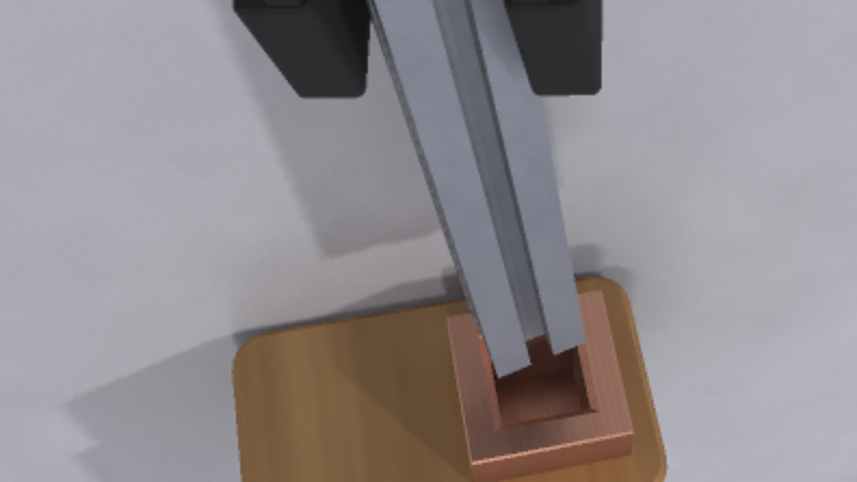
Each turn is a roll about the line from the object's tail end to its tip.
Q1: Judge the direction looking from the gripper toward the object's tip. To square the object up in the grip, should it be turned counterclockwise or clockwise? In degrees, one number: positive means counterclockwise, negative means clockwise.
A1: -24
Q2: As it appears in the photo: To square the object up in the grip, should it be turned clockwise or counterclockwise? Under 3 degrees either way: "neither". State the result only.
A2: clockwise
